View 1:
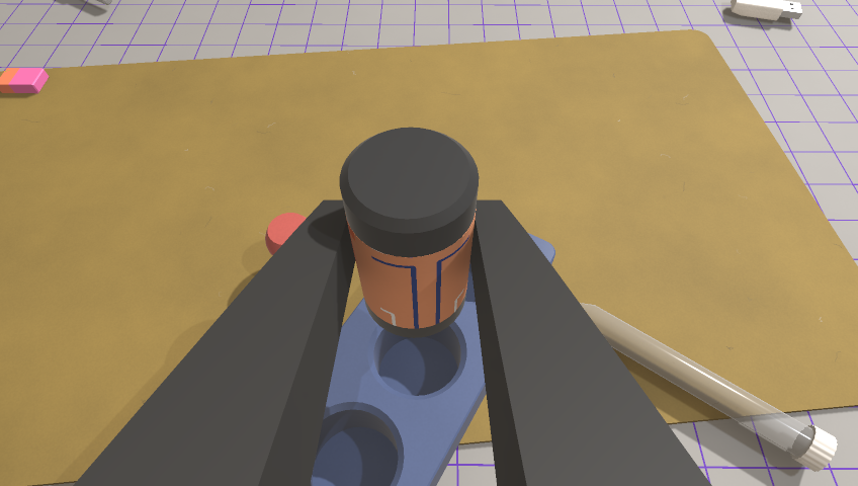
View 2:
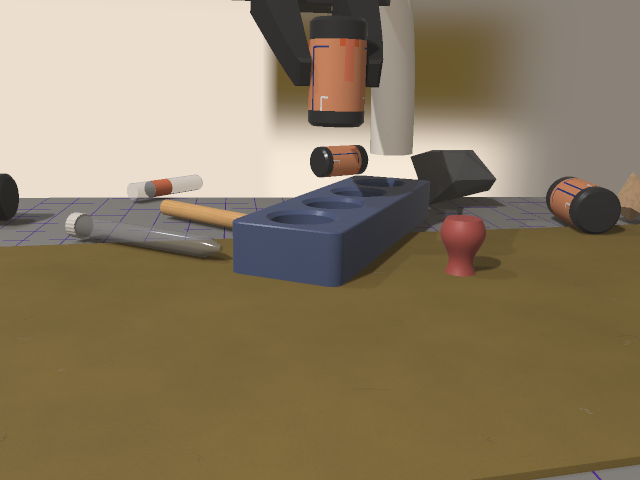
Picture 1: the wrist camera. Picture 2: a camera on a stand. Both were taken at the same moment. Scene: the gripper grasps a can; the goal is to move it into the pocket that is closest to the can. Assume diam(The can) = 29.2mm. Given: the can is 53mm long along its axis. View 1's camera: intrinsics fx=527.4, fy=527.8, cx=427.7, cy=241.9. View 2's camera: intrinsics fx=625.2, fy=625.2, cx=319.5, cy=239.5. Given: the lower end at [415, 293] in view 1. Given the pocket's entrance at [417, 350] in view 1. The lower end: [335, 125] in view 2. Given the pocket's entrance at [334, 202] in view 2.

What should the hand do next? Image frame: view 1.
It's lined up and straight, so guide it straight in.
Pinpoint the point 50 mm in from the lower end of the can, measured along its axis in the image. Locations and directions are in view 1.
[409, 179]
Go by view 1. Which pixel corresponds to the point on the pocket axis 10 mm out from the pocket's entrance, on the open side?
[416, 338]
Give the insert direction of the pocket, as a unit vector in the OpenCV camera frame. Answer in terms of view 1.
[0.00, 0.56, 0.83]
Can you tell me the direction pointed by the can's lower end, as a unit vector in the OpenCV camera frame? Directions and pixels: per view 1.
[0.00, 0.56, 0.83]
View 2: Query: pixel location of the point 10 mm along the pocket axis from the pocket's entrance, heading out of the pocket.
[334, 184]
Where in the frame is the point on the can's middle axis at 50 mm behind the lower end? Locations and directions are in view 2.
[338, 24]
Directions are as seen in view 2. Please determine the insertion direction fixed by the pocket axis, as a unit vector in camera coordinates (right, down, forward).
[-0.02, 0.97, 0.24]
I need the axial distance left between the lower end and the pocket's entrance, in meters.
0.0409 m
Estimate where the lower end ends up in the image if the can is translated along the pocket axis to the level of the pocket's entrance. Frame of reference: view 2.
[333, 202]
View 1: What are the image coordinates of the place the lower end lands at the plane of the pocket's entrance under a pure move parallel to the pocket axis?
[418, 349]
